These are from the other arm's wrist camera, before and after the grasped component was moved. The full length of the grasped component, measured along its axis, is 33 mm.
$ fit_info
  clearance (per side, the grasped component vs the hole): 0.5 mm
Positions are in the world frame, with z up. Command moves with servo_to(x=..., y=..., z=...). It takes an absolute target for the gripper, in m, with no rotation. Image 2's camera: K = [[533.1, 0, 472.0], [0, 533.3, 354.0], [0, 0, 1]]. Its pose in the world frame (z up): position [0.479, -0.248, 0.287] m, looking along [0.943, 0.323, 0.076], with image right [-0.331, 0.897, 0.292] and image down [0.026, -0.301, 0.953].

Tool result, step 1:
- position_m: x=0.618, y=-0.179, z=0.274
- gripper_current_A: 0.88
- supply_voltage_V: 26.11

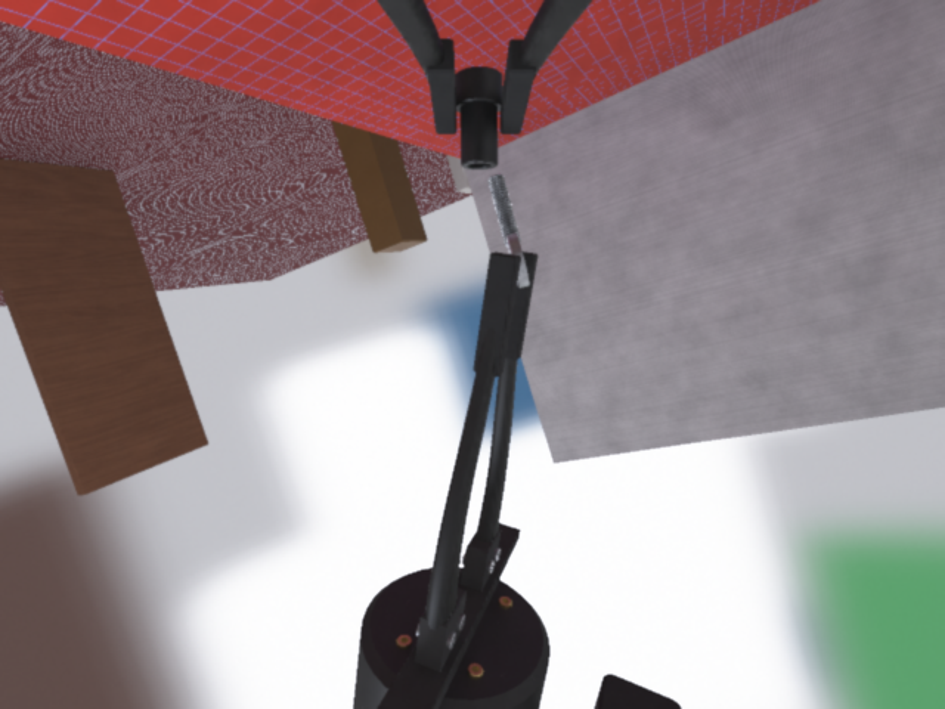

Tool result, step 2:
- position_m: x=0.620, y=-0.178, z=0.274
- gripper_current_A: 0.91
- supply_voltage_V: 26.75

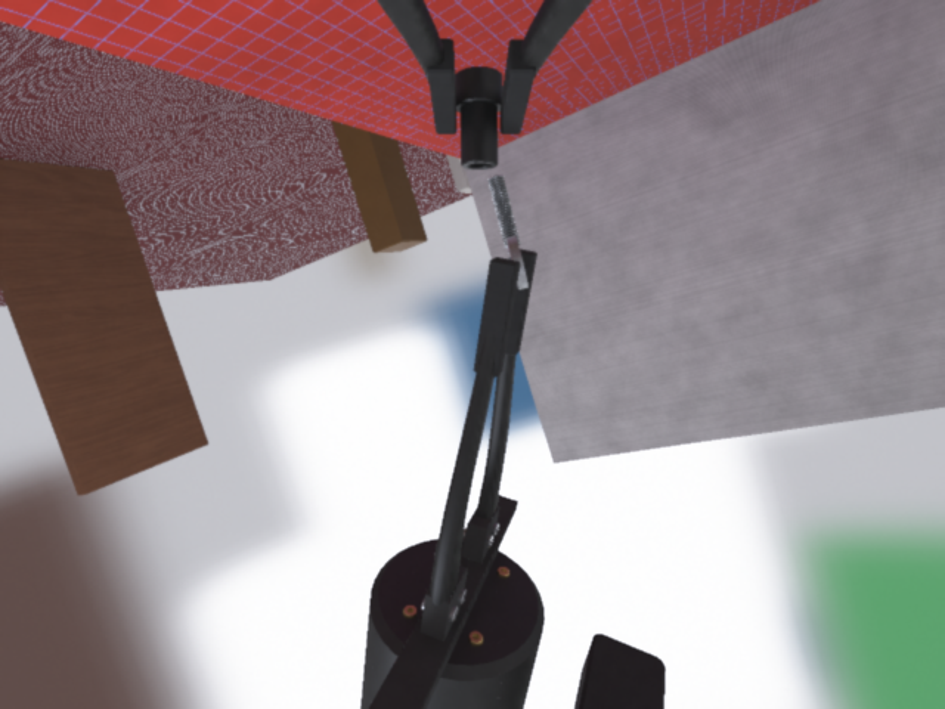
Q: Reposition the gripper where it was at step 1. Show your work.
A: Now at x=0.620, y=-0.178, z=0.274
Move by x=-0.002, y=-0.001, z=0.000
x: 0.620 - 0.002 = 0.618
y: -0.178 - 0.001 = -0.179
z: 0.274 + 0.000 = 0.274
=> servo_to(x=0.618, y=-0.179, z=0.274)
